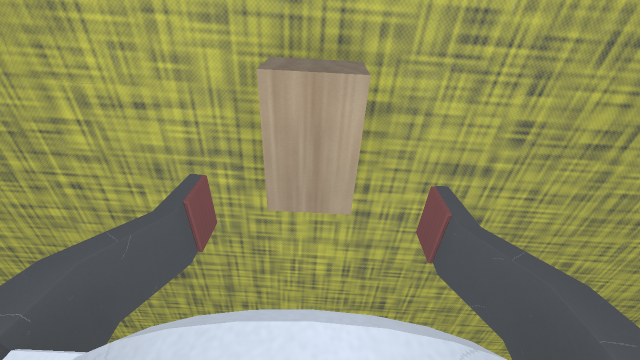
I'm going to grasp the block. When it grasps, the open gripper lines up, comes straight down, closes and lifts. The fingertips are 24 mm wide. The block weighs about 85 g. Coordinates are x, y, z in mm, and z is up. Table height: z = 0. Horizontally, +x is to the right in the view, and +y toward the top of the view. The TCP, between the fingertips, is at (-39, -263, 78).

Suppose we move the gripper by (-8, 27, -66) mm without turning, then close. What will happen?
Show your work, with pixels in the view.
Open fingertips: (229, 86) and (381, 94)
Their height above the table: 12 mm
Way in: clear.
The fingers overlap it by 22 mm from their tips.
Width at the pads: 51 mm
Once gripped, the pads press on it head-on.
Weight: about 85 g
Center of mass: (312, 140), 27 mm horizontally from the middle of where it's gripped
The pads can hold that.
Answer: It's held firmly, and lifts cleanly.

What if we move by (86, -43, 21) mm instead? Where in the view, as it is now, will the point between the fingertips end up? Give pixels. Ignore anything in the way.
(526, 323)

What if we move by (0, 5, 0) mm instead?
(317, 195)

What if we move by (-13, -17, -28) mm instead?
(295, 196)

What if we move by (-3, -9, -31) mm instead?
(313, 181)

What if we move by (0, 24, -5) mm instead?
(318, 143)

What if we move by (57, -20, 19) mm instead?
(470, 282)

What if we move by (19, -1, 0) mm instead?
(365, 208)

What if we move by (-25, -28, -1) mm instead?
(263, 251)
